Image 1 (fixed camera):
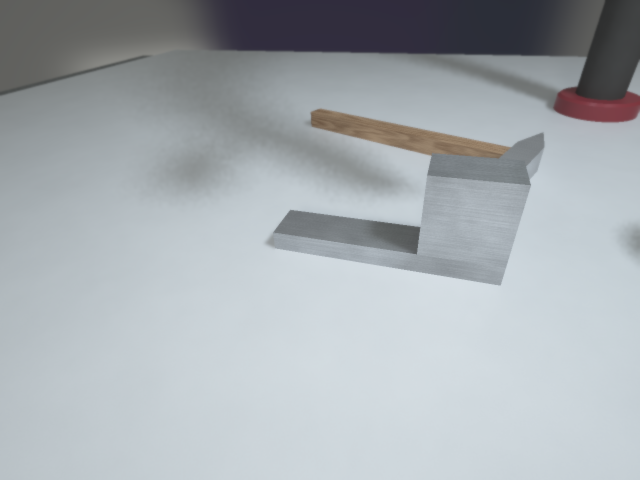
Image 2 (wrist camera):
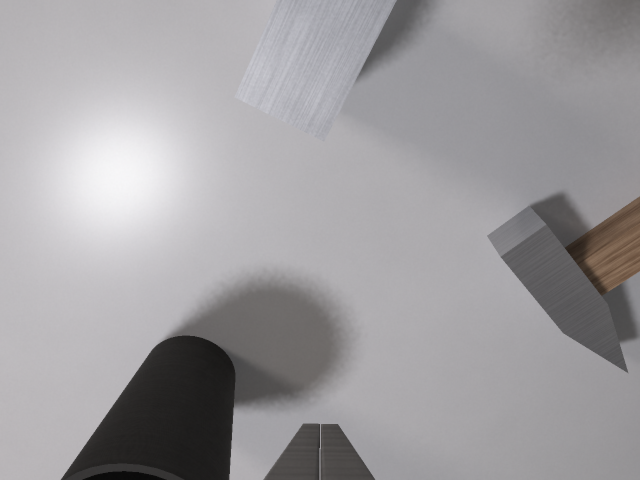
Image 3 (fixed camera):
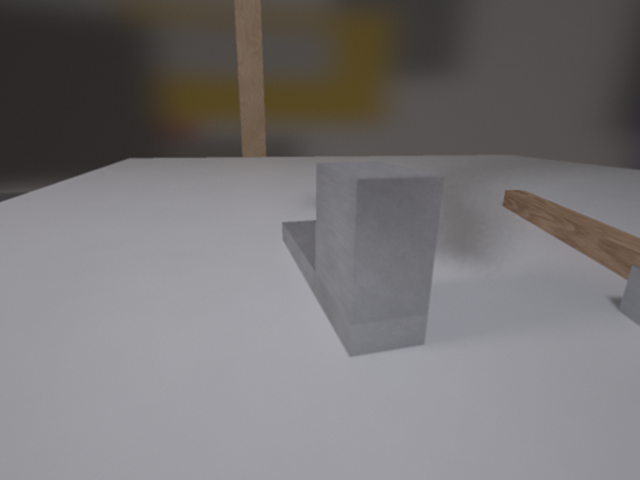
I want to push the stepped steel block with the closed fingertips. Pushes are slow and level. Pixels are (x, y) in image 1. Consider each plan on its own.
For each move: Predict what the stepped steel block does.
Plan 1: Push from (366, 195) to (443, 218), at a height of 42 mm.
It slides, and turns counterclockwise by about 15° (seen from above).
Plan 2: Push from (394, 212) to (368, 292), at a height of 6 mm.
It slides, and turns counterclockwise by about 55° (seen from above).
